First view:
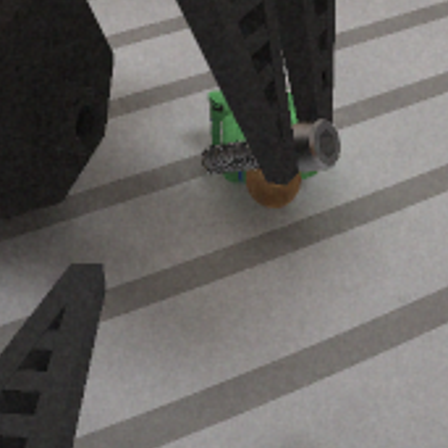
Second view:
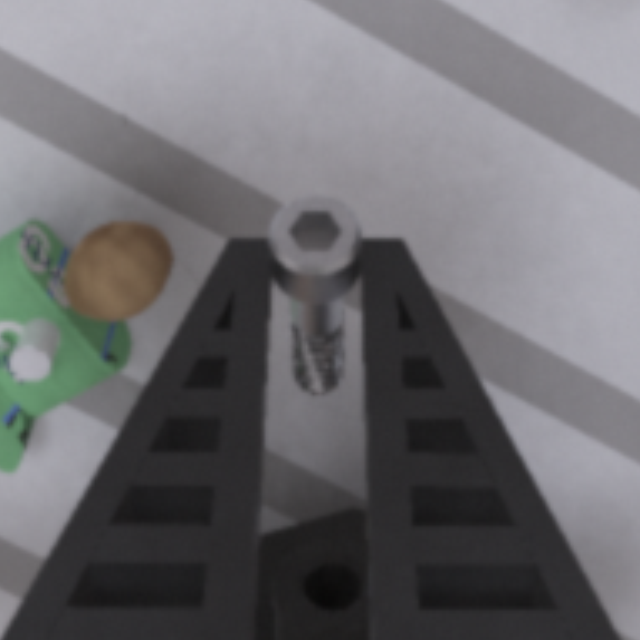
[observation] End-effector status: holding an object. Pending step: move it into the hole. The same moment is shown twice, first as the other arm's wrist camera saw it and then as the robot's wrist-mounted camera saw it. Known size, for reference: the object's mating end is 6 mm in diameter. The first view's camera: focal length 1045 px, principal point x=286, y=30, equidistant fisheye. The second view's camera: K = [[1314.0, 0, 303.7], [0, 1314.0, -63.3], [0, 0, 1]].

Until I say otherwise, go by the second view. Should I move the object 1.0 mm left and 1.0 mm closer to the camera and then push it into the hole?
No. That move goes the wrong way. Tilt the object's tail end 25° farther from the camera, pivoting on its tip. Shift the object 1.0 mm right and 1.0 mm closer to the camera. Then guide it straight in.

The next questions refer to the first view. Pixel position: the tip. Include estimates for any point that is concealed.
x=210, y=160

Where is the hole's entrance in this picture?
x=88, y=123

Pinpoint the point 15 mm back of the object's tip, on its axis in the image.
x=268, y=152

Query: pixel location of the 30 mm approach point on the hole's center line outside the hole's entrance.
x=208, y=159

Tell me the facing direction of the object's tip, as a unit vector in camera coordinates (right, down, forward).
[-0.78, 0.18, 0.60]

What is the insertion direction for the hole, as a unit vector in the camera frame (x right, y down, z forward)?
[-0.88, -0.20, 0.43]

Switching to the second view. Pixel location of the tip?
x=318, y=372

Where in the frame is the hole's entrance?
x=332, y=581

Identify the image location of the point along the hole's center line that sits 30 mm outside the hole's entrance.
x=327, y=376

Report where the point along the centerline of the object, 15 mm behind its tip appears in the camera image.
x=317, y=303

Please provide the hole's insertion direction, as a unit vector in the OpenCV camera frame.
[0.03, 0.94, 0.33]

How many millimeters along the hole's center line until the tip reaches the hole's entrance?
29.8 mm

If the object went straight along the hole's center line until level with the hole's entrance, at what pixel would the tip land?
x=324, y=575

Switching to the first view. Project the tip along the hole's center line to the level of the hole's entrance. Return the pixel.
x=92, y=124

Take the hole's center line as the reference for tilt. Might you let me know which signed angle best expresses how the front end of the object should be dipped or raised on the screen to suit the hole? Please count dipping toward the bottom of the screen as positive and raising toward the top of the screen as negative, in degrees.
-18°
